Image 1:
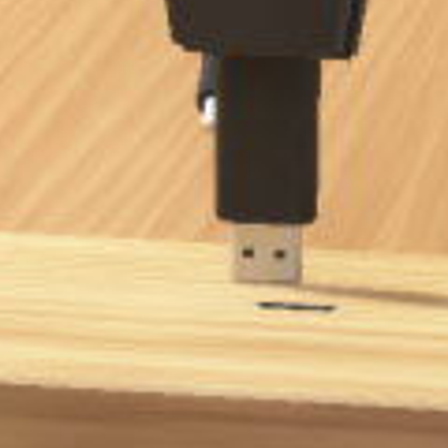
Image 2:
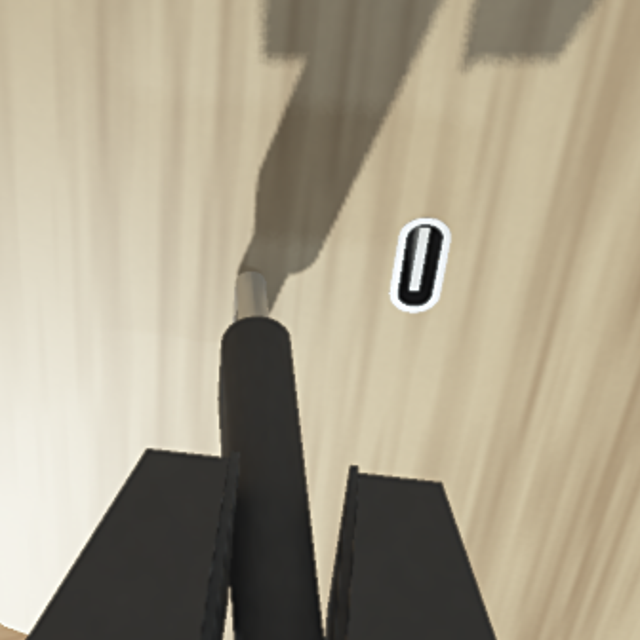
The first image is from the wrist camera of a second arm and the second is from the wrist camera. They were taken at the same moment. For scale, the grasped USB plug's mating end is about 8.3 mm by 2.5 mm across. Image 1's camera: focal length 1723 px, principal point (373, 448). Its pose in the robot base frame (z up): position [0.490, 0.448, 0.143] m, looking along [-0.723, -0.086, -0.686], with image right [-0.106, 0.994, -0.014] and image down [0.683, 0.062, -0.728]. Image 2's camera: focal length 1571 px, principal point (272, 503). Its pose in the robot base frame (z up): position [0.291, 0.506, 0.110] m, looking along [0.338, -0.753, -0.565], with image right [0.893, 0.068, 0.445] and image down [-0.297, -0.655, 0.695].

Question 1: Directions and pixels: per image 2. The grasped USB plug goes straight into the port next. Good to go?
No. Swing the grasped USB plug's rear end 6 deg left, pivoting on its tip. Shift the grasped USB plug 1.41 cm right and 0.42 cm closer to the camera. Then guide it straight in.
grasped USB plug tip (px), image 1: (265, 280)
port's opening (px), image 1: (296, 307)
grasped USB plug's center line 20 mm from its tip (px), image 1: (267, 101)
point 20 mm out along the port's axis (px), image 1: (301, 113)
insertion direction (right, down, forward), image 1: [-0.04, 0.96, 0.27]
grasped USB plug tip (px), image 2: (248, 307)
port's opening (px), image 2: (419, 266)
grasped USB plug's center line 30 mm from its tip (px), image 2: (273, 591)
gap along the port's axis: 0.03 cm
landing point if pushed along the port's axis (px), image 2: (248, 305)
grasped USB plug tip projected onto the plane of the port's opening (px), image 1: (265, 282)
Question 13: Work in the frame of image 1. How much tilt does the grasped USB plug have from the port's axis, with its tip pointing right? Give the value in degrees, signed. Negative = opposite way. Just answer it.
1
